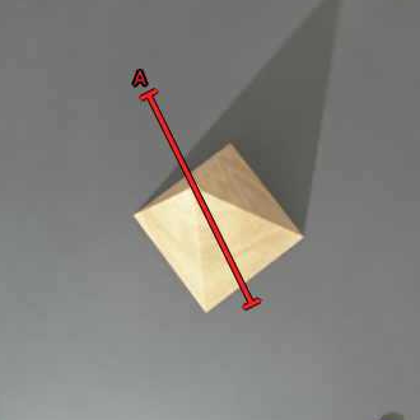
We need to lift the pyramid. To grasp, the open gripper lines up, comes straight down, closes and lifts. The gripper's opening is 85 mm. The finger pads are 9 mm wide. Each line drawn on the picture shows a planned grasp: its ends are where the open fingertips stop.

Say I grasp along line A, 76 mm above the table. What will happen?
It's held firmly, and lifts cleanly.
